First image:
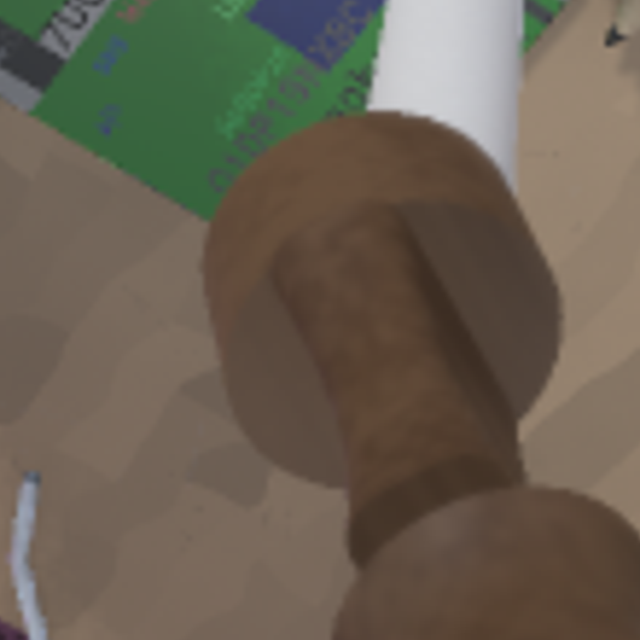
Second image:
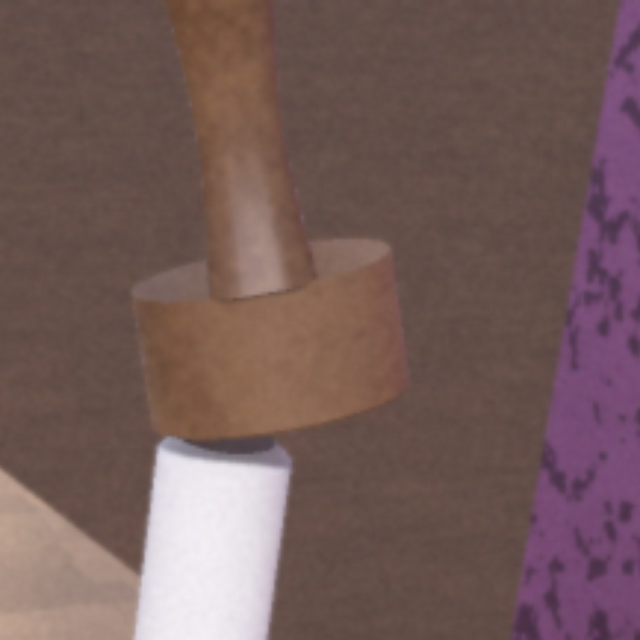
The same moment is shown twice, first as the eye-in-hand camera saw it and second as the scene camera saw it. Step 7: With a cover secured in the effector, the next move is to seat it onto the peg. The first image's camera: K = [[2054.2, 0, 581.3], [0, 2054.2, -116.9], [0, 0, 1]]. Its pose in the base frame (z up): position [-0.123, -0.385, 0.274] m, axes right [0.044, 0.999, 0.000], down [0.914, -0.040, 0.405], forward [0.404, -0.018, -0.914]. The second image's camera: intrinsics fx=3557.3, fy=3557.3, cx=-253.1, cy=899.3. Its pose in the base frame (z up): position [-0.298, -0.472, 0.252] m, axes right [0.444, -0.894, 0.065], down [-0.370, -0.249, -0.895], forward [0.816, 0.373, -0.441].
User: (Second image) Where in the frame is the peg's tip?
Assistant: [226, 437]
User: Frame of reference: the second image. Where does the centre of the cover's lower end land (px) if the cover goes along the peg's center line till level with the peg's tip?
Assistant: [274, 448]
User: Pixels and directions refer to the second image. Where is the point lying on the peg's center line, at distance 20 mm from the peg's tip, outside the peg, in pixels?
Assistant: [261, 172]
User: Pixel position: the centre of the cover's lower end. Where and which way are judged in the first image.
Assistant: [361, 249]
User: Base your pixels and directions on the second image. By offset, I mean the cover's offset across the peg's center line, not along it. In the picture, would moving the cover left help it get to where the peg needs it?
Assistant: Yes
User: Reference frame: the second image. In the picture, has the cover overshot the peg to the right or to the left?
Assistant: It has overshot to the right.
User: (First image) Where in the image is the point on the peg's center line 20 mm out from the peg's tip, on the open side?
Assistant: [403, 433]
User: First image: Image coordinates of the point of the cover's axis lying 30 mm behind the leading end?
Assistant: [487, 598]
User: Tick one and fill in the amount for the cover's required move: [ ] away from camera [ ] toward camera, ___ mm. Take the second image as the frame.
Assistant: Away from camera, 1.3 mm
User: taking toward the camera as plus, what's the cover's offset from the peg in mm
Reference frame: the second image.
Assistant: +1.3 mm
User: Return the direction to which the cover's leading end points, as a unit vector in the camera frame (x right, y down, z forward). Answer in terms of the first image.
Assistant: [-0.29, -0.38, 0.88]
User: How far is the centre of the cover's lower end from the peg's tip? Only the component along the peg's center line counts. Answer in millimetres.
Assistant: 3.2 mm
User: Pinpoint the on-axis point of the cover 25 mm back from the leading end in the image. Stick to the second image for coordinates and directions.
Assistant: [229, 65]
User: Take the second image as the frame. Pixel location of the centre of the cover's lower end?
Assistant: [280, 407]
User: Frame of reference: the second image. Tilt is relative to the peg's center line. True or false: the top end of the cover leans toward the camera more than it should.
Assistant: False
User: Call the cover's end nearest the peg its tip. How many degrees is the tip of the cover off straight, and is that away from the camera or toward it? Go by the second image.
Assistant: 5°, toward the camera
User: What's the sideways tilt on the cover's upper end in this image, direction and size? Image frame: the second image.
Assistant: Left, 16°
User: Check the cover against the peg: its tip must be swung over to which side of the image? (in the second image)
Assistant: Left
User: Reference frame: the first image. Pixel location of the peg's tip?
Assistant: [429, 219]
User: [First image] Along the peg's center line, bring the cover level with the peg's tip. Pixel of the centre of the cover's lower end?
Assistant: [366, 219]
